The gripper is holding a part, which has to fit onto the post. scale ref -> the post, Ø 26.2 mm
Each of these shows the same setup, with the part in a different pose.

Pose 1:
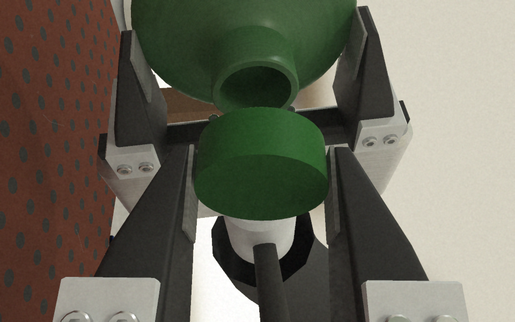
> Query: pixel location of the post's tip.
[255, 93]

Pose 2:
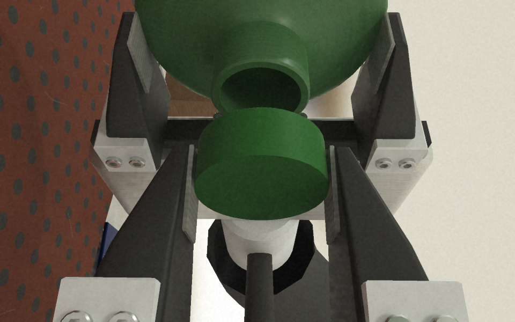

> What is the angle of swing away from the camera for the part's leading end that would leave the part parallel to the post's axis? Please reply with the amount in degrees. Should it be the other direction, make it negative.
0

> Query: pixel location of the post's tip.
[260, 97]

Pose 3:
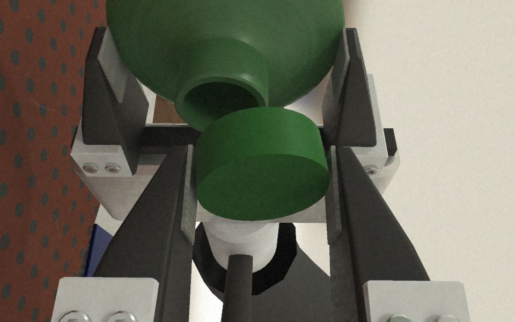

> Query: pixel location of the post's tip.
[221, 109]

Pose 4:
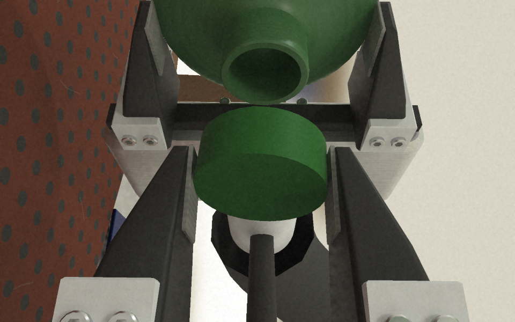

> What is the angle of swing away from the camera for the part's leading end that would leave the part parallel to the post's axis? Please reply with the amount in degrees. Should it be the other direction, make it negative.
0

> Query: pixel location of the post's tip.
[264, 76]

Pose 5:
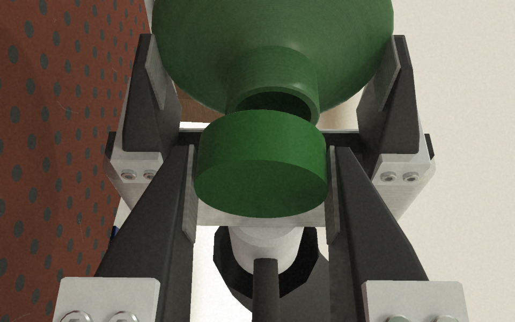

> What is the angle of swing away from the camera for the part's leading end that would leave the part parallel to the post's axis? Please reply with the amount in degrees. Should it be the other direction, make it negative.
3

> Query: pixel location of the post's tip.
[272, 118]

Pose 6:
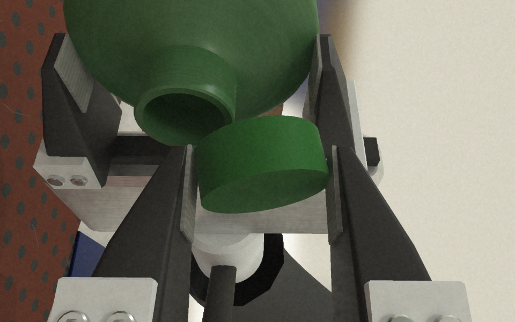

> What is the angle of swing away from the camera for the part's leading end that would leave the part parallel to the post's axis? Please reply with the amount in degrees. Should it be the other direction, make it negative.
11

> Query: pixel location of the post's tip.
[184, 121]

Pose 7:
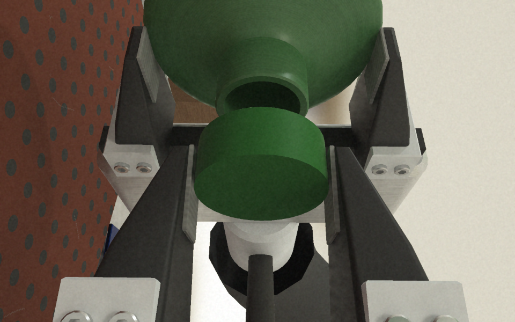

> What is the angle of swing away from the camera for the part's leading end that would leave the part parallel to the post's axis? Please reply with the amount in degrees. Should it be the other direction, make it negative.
0

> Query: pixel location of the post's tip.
[261, 108]

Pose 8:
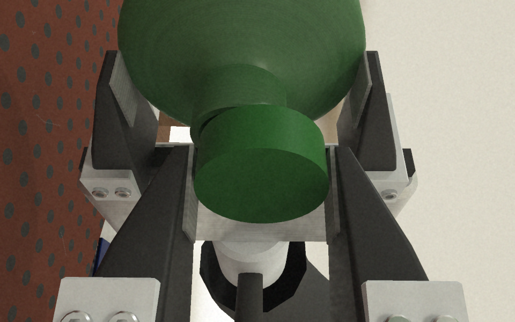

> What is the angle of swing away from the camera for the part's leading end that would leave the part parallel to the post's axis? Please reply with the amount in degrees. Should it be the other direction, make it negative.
-4

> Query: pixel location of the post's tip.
[238, 137]
